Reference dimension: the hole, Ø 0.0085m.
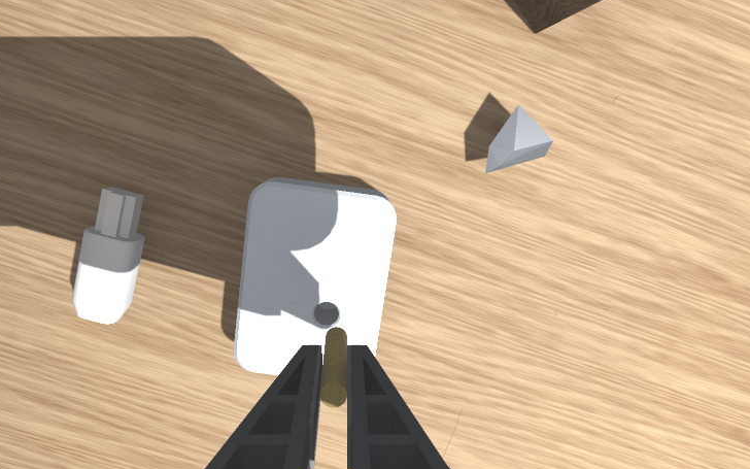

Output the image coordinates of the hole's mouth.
[326, 314]

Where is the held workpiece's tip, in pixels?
[336, 337]

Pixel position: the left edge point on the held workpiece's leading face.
[325, 336]

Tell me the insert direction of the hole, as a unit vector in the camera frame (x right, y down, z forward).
[0.00, -0.19, 0.98]

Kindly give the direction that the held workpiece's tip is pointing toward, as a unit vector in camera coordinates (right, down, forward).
[0.00, -0.18, 0.98]

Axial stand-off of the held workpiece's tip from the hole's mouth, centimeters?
0.9 cm

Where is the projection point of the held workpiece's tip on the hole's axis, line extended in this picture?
[325, 324]

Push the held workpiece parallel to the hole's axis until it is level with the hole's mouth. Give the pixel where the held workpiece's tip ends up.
[336, 326]

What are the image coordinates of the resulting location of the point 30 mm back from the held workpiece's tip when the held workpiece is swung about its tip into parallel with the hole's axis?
[333, 385]

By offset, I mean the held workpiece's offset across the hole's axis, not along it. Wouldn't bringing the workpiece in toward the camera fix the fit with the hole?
Yes

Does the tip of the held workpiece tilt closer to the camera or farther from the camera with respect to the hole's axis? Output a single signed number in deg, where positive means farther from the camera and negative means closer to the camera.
0.0
